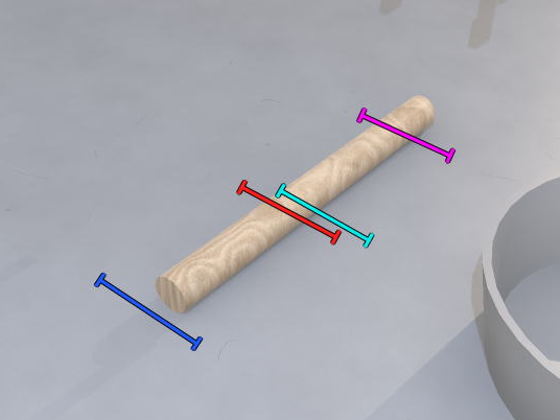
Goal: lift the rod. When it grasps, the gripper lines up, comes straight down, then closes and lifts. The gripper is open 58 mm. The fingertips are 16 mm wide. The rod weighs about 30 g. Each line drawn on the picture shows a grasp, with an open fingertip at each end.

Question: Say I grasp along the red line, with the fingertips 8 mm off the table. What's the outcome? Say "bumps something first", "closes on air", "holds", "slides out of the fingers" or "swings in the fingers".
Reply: holds
